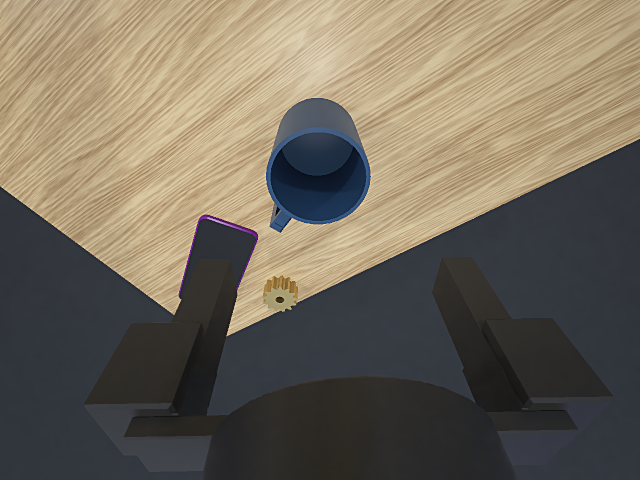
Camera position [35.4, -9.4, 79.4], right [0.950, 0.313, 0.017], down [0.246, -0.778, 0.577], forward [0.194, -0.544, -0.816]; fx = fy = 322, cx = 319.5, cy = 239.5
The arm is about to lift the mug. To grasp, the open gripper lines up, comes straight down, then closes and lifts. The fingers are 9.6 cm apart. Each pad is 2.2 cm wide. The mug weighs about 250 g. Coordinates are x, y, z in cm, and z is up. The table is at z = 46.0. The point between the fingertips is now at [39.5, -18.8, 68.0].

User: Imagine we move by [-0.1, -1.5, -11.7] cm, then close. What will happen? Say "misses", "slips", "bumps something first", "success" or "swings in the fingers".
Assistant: misses
